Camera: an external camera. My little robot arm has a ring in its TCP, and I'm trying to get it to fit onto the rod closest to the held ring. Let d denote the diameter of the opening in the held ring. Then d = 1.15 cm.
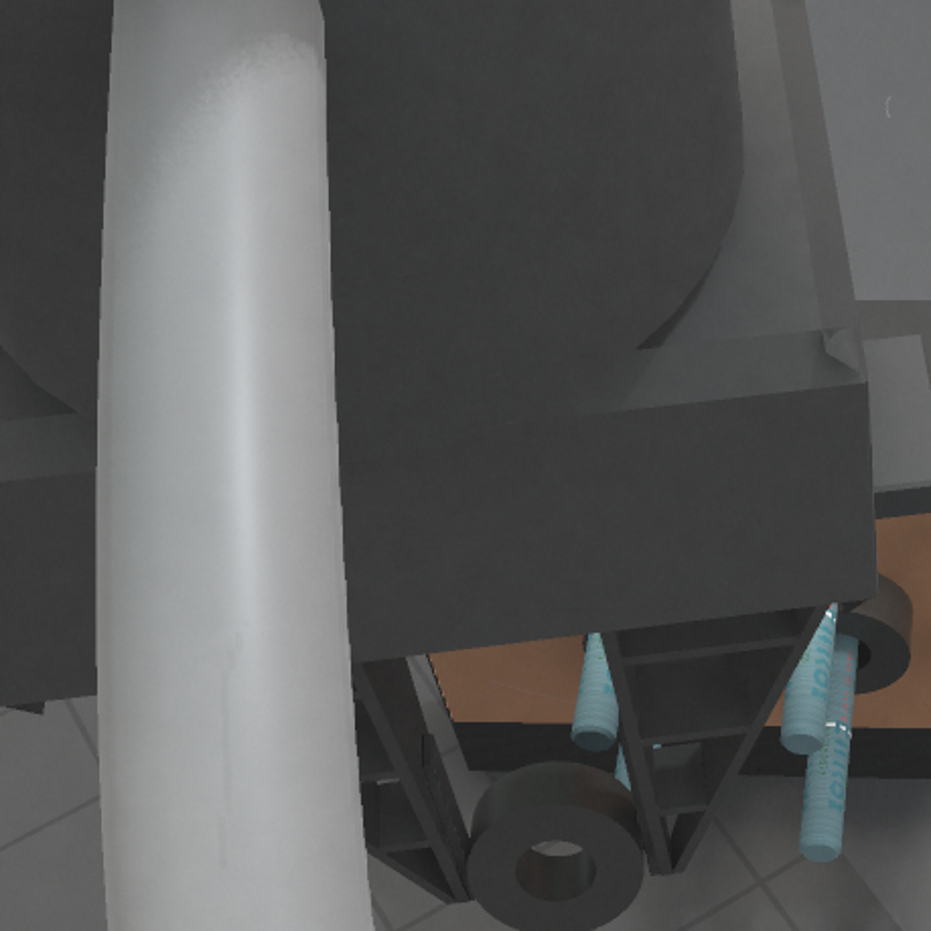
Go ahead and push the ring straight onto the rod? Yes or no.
No. Tilt the ring's rear end 5° to the left and 19° further from the camera, pivoting on its leading end. Shift the ring 0.28 cm to the right and 0.22 cm nearer to the camera. Then slide it straight on.
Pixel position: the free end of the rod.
(592, 741)
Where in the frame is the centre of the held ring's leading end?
(558, 826)
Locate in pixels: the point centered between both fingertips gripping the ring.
(565, 872)
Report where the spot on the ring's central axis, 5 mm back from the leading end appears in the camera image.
(557, 849)
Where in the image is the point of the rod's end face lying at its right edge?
(611, 743)
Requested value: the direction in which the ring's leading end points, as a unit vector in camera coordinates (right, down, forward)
[-0.12, -0.54, 0.83]
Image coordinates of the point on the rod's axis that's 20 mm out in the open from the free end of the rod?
(572, 856)
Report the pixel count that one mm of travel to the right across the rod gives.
6.7
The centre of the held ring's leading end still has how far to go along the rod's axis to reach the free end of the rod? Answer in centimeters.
1.41 cm
